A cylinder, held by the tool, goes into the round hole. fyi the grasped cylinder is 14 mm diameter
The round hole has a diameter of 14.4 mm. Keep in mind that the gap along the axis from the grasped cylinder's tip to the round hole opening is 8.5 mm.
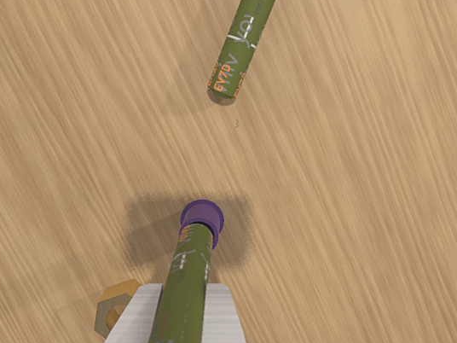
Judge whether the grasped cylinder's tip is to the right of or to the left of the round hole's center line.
left
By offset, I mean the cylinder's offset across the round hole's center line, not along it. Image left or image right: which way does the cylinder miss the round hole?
Image left
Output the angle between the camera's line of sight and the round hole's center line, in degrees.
23.6 deg
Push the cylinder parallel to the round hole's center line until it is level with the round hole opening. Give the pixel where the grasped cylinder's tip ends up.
[198, 229]
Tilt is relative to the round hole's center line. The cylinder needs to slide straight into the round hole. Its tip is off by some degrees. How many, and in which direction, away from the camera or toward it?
3.0 degrees, toward the camera.
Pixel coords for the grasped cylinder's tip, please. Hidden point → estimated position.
[196, 236]
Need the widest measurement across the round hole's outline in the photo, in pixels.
32 px
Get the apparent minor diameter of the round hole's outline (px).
30 px
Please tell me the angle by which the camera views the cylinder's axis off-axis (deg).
26.6 deg
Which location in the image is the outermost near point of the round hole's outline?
[202, 221]
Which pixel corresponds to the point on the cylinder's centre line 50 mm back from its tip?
[180, 314]
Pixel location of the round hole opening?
[198, 236]
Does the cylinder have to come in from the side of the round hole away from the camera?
No
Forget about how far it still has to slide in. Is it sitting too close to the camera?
Yes
